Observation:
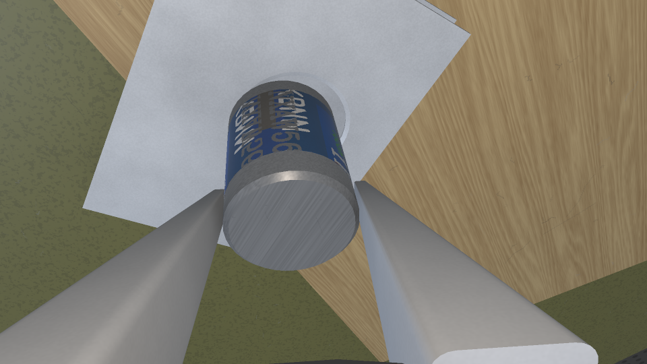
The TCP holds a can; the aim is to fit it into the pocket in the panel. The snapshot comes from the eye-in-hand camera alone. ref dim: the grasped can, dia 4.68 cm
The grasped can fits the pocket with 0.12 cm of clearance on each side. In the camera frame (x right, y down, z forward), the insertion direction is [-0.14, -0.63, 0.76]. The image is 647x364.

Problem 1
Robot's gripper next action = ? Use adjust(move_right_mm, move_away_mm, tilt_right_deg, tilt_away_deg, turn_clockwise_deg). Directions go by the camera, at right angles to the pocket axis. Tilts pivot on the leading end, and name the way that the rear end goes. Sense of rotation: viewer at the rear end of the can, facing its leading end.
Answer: adjust(5.2, 3.5, 1, 1, 0)
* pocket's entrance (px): (293, 125)
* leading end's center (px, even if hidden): (281, 126)
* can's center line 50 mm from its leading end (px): (289, 200)
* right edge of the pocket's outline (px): (345, 117)
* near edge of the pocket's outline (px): (286, 77)
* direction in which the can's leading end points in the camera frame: [-0.13, -0.63, 0.77]
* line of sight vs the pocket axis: 33 deg
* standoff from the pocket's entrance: 5 mm
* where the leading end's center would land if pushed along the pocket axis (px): (281, 120)
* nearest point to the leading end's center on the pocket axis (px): (294, 131)
